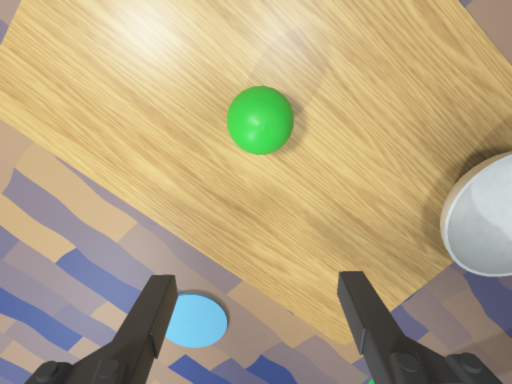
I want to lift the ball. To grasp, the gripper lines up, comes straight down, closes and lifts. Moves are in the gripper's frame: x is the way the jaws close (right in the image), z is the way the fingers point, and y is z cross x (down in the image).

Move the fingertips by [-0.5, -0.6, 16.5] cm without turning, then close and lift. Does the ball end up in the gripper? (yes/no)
no

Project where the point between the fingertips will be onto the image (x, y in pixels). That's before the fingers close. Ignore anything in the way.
[249, 155]

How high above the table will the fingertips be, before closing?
3.3 cm
